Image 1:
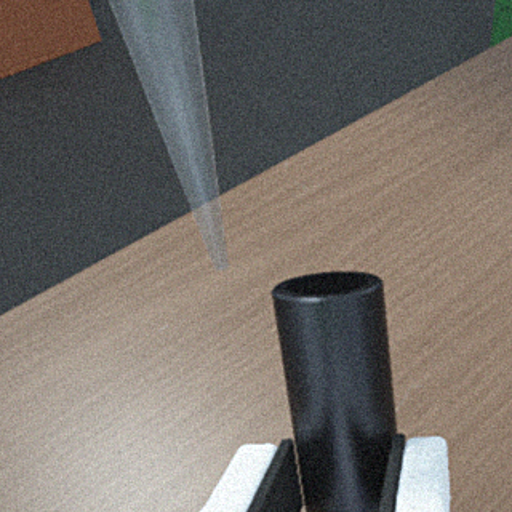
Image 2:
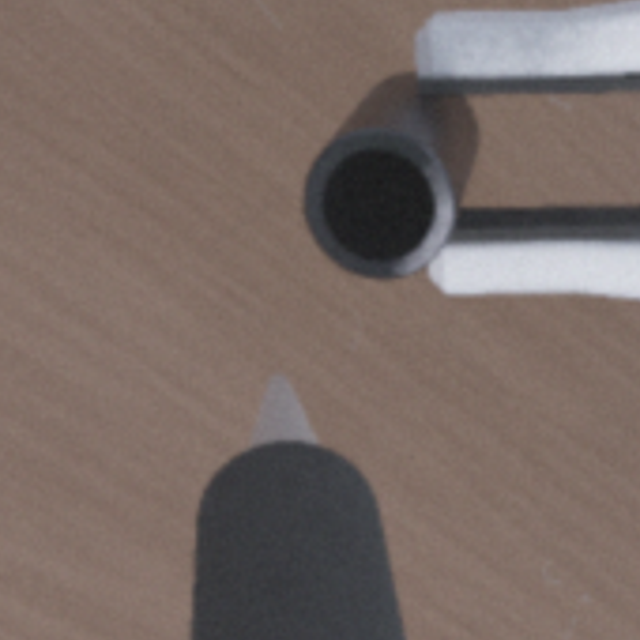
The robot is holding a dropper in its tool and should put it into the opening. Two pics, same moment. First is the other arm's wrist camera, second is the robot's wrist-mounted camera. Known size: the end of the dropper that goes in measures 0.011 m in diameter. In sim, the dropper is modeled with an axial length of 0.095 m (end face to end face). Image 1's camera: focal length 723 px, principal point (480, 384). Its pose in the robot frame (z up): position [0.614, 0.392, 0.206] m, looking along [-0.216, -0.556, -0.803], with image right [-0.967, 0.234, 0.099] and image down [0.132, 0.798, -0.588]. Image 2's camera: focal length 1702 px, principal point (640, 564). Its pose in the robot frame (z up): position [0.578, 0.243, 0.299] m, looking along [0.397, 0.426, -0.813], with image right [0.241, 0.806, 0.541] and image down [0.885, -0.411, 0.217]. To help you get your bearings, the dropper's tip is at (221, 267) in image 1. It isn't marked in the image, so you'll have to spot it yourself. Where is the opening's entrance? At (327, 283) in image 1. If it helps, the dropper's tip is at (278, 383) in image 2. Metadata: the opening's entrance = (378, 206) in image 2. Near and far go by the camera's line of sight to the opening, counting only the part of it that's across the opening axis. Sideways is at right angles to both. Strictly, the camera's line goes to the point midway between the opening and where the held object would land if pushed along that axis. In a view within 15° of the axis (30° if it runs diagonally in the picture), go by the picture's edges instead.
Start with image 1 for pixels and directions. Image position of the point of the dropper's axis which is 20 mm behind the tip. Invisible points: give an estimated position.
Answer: (189, 144)

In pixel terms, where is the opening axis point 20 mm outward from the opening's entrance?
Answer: (310, 142)

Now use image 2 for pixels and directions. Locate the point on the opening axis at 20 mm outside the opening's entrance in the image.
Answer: (355, 249)

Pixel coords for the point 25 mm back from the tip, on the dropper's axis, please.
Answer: (284, 460)

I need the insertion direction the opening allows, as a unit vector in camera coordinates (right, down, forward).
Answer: [-0.03, -0.40, 0.91]

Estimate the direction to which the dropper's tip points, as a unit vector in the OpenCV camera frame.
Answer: [-0.21, -0.40, 0.89]

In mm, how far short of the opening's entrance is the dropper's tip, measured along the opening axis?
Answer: 0.4 mm

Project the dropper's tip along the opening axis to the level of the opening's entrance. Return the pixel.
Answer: (279, 382)

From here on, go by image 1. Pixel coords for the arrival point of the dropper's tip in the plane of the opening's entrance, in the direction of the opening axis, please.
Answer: (222, 269)

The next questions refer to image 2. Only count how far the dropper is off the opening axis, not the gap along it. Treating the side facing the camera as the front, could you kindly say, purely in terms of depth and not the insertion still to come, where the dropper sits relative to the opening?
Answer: Behind it

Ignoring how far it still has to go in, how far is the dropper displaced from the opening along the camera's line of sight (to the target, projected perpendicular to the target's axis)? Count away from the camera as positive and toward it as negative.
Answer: +23.3 mm

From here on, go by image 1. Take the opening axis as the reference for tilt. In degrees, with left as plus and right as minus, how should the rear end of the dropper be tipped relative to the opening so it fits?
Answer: -3°

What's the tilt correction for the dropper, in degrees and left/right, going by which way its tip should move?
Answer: 3° left
